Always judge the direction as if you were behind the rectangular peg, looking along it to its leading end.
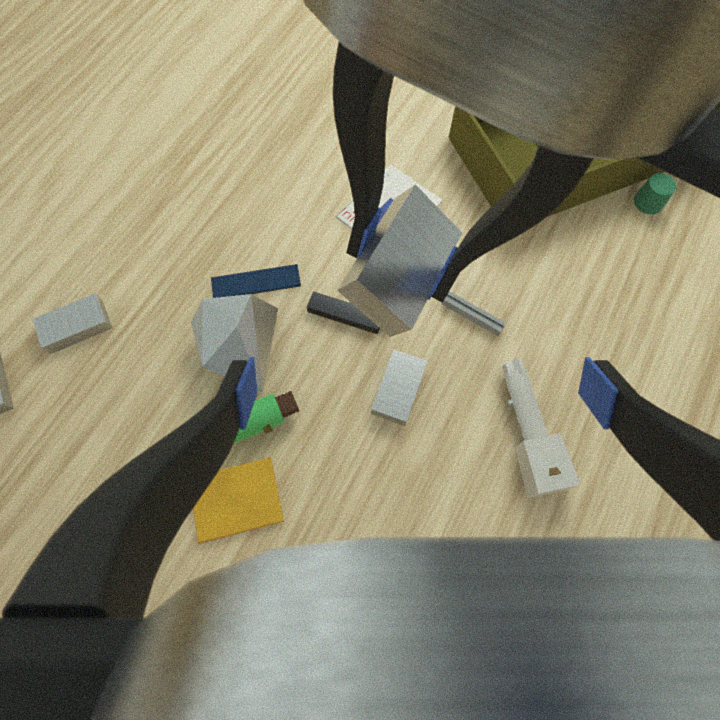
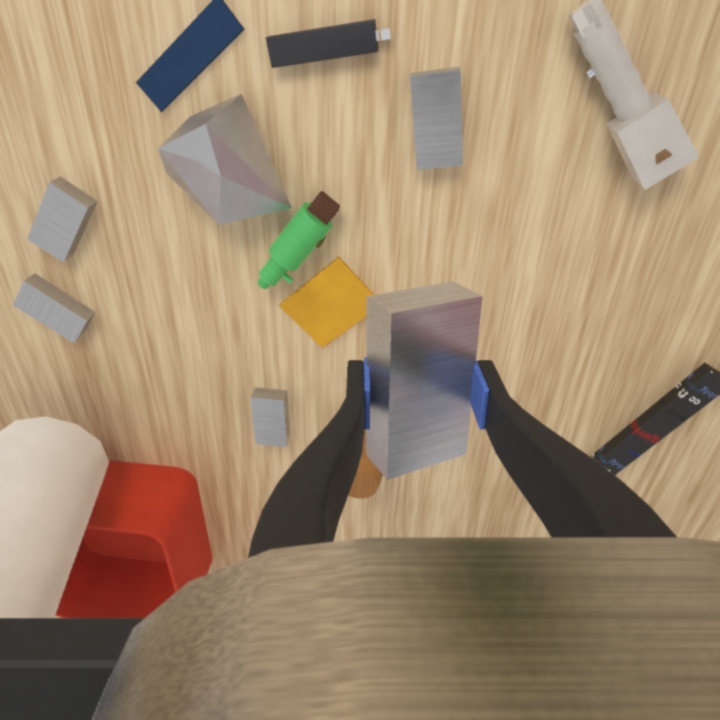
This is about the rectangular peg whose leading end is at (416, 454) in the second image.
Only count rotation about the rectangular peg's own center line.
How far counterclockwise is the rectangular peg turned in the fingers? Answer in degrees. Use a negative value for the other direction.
26
